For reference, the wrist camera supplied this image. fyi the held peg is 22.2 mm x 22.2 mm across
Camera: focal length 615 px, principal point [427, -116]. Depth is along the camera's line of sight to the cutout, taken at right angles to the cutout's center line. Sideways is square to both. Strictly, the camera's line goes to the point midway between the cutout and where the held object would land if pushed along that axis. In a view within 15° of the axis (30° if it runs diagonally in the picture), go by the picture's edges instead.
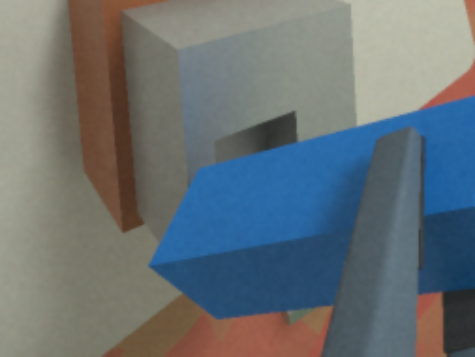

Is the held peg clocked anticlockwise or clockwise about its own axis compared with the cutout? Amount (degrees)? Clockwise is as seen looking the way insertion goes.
33.1 degrees anticlockwise
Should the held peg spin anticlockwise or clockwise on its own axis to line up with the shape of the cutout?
Clockwise
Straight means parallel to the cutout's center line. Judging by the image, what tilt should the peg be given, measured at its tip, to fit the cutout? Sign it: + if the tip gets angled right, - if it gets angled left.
32.5°
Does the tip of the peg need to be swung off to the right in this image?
Yes.
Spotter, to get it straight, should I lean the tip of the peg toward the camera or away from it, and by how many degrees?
Toward the camera, 6.5°
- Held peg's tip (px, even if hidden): [204, 241]
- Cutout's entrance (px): [259, 166]
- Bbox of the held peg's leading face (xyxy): [150, 175, 250, 313]
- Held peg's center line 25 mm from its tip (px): [286, 225]
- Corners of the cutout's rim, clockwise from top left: [214, 140], [295, 110], [300, 189], [220, 227]
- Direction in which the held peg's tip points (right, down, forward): [-0.84, 0.37, 0.40]
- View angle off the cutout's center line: 36.7 degrees
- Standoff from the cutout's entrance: 11.0 mm
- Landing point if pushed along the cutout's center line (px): [187, 220]
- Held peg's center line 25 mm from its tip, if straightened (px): [254, 301]
